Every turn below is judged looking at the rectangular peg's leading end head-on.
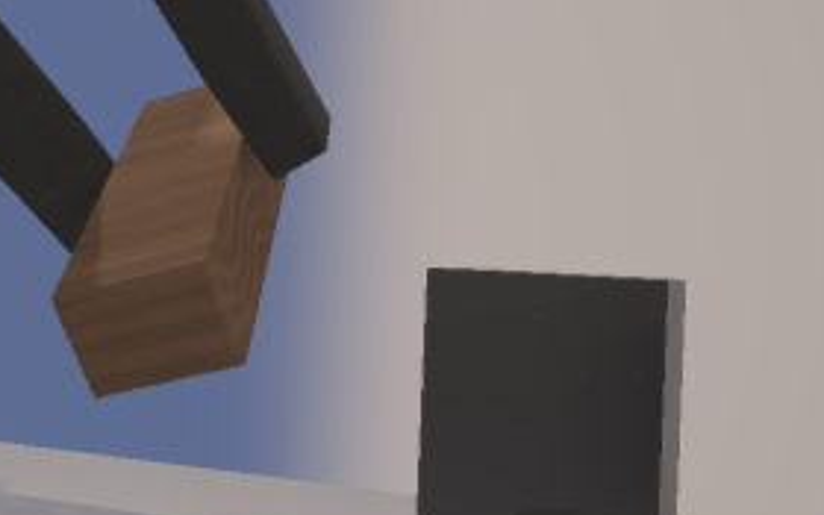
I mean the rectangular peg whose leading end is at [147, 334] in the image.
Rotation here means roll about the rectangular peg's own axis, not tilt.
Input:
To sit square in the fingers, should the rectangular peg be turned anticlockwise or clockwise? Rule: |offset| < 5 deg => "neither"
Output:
anticlockwise
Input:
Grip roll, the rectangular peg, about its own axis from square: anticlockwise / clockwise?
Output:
clockwise
